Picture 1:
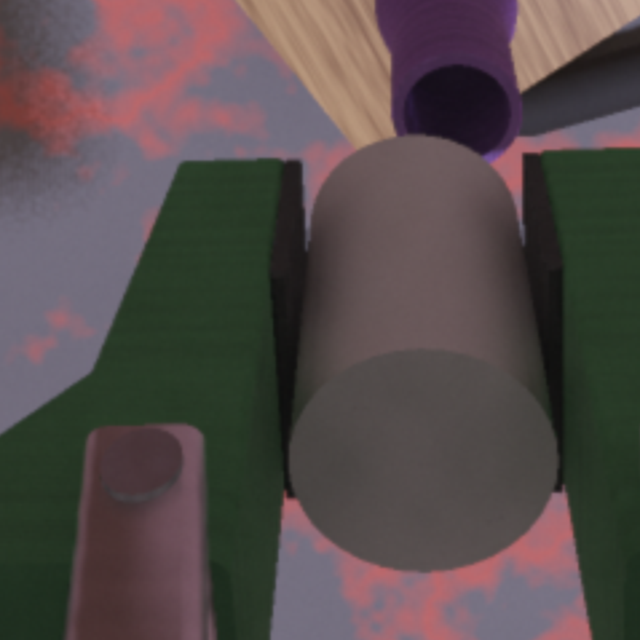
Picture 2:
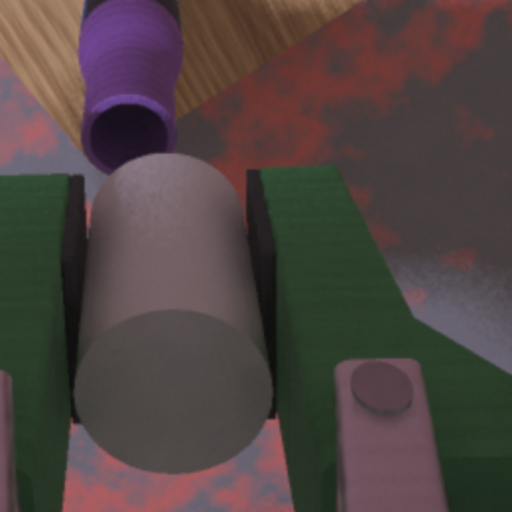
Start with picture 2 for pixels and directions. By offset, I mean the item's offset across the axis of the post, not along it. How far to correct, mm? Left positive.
4.7 mm

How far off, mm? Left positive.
-4.7 mm
